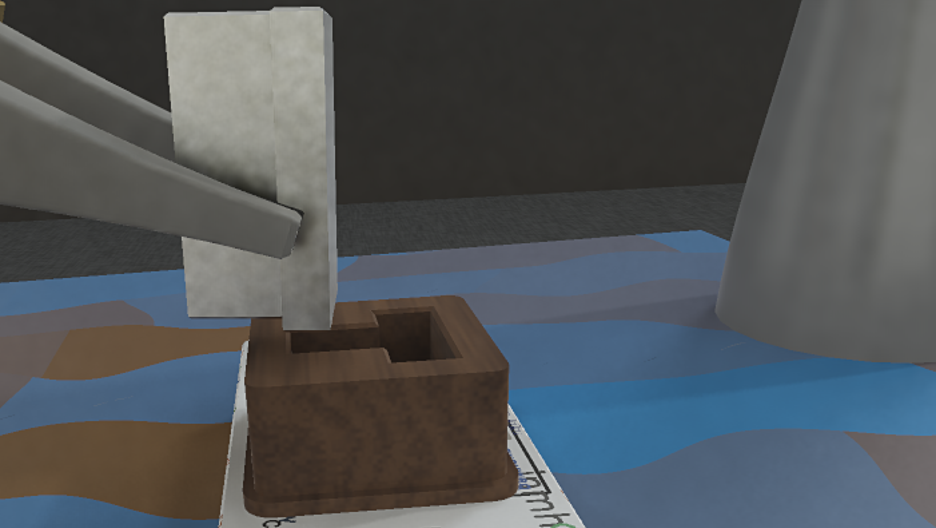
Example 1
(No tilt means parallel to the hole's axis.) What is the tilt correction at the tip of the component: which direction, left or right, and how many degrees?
Right, 2°

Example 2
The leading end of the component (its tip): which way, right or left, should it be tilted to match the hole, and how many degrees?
Right, 2°

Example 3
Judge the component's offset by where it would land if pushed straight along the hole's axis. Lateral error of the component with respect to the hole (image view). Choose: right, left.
Left

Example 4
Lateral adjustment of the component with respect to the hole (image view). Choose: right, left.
Right

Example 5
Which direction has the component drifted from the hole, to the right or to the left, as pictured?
It has drifted to the left.

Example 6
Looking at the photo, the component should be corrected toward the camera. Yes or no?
No

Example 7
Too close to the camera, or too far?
Too close.
